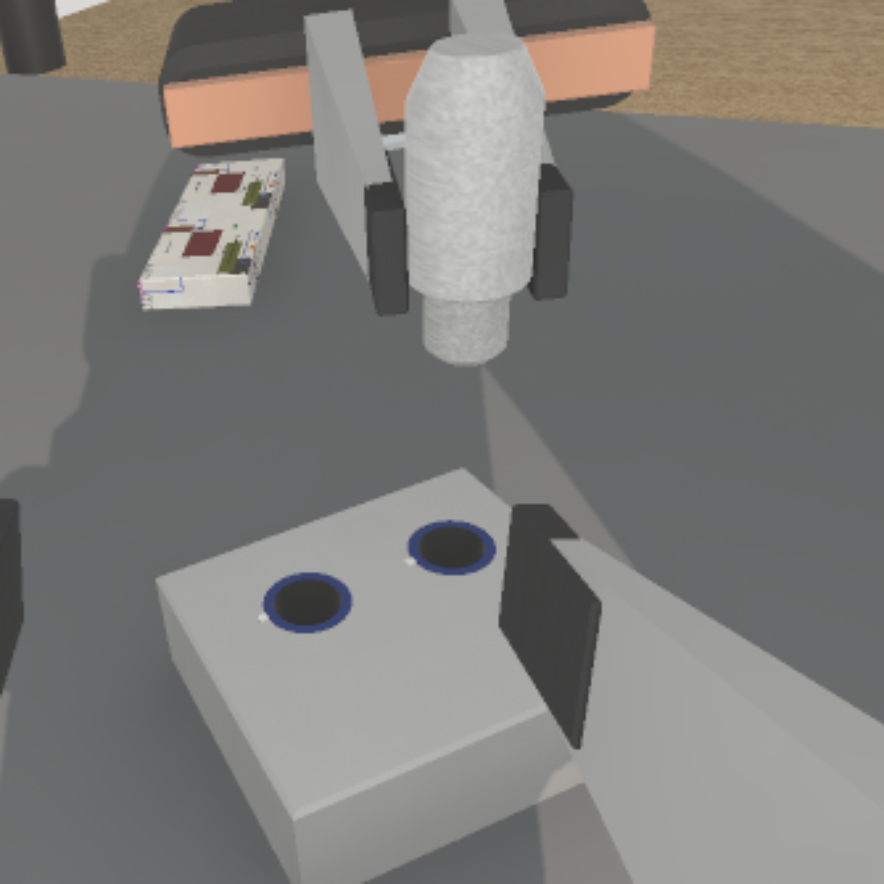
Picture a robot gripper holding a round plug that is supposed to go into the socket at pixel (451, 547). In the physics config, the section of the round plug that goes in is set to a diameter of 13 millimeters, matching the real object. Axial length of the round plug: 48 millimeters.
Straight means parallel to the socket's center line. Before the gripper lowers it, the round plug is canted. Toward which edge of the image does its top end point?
Right

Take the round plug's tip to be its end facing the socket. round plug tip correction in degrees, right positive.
1.8

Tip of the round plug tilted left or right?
Left

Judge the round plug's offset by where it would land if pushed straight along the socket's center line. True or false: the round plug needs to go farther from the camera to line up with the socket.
True

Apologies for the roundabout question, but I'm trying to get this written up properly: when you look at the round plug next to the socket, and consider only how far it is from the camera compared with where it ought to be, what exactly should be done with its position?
Move it farther from the camera

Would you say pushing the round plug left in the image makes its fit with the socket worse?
No

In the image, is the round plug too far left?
No

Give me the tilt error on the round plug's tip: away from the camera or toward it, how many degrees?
Away from the camera, 1.6°

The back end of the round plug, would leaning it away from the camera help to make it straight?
Yes

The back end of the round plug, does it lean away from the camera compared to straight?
No
